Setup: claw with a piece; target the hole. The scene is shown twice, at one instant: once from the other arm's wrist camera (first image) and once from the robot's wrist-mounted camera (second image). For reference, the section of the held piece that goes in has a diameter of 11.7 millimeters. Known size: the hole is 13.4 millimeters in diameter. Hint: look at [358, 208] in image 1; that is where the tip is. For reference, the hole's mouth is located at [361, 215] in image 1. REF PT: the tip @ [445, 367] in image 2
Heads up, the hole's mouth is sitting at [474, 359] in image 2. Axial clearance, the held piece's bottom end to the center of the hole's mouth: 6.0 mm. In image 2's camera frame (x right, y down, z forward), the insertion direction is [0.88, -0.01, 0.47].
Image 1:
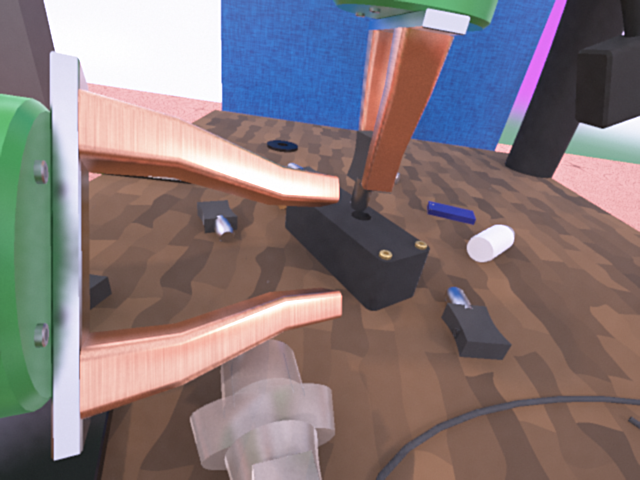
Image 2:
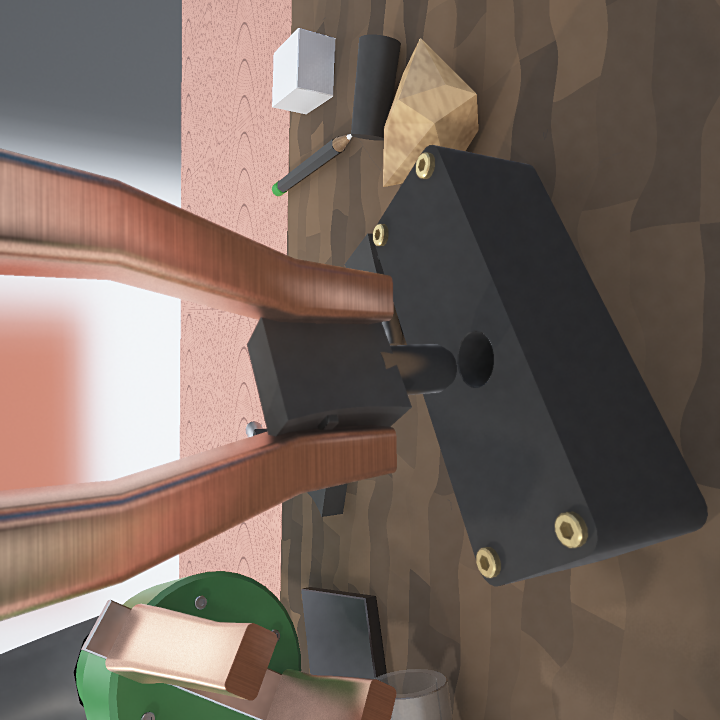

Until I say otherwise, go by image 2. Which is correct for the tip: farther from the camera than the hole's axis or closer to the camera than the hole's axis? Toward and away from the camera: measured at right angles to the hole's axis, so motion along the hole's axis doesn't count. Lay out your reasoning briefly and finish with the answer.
Image 2: tip at [445, 367], hole at [474, 359]
Image 1: tip at [358, 208], hole at [361, 215]
Let g be the gap along the axis, d the offset away from image 2's camera, and s the offset downward in image 2
s ≈ 1.9 mm
In image 2 it looks 7.0 mm out along the axis: 0.78 g + 0.63 d - 0.01 s = 7.0
In image 1 it looks -3.1 mm across the axis (right is positive): -0.97 d + 0.26 s = -3.1
Solving: g = 6.0 mm, d = 3.7 mm
Answer: farther
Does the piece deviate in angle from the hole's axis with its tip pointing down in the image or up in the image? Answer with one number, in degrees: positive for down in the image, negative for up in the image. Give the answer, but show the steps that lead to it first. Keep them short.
Tip at [445, 367]
30 mm back along its center line: [335, 374]
If it were straight, that would be at [333, 369]
The difference has a component of 5.4 px down in the image
At about 4.6 px/mm, that's 5.4 / 4.6 = 1.2 mm
Its rear end leans asin(1.2 / 30) = 2° that way, so its tip points up in the image
Answer: -2
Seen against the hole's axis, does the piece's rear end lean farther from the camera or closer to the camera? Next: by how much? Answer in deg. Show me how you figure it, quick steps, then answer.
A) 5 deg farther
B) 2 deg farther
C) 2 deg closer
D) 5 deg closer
Tip at [445, 367]
30 mm back along its center line: [335, 374]
If it were straight, that would be at [333, 369]
The difference has a component of 2.1 px closer to the camera
At about 1.97 px/mm, that's 2.1 / 1.97 = 1.1 mm
Its rear end leans asin(1.1 / 30) = 2° that way, so its tip points farther from the camera
Answer: C
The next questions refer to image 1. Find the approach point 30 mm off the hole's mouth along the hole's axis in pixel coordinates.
[371, 171]
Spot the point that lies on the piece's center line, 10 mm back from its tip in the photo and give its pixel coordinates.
[361, 193]
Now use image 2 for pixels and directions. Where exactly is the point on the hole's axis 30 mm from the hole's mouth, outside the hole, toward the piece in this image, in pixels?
[365, 360]
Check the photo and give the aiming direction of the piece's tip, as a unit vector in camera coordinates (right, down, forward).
[0.87, -0.05, 0.50]
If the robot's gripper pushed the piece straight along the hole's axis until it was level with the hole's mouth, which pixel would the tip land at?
[465, 367]
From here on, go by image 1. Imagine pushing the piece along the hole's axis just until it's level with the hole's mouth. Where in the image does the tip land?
[356, 216]
